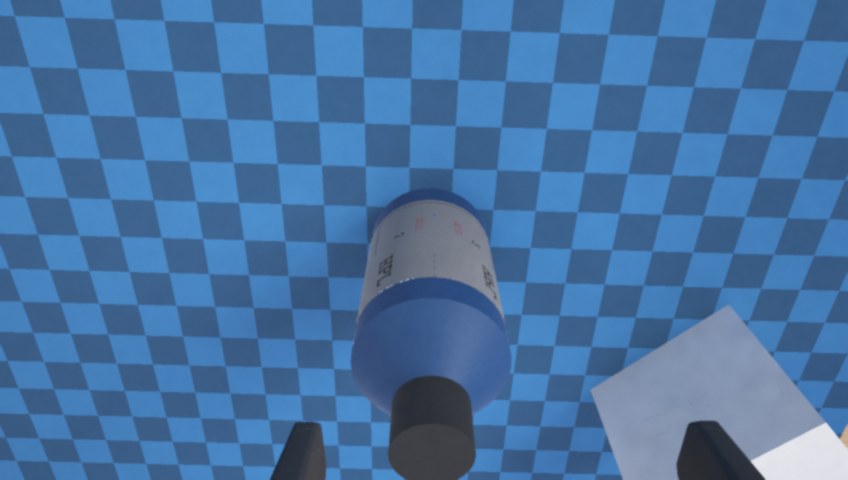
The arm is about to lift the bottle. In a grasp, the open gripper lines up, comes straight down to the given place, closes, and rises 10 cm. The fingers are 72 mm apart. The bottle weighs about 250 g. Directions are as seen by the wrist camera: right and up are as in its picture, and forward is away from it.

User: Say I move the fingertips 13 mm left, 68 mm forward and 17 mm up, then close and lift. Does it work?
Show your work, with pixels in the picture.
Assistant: Open fingertips: (321, 315) and (544, 314)
Their height above the table: 121 mm
Way in: clear.
Between the pads: nothing. They close 16 mm to the side of it.
Answer: No
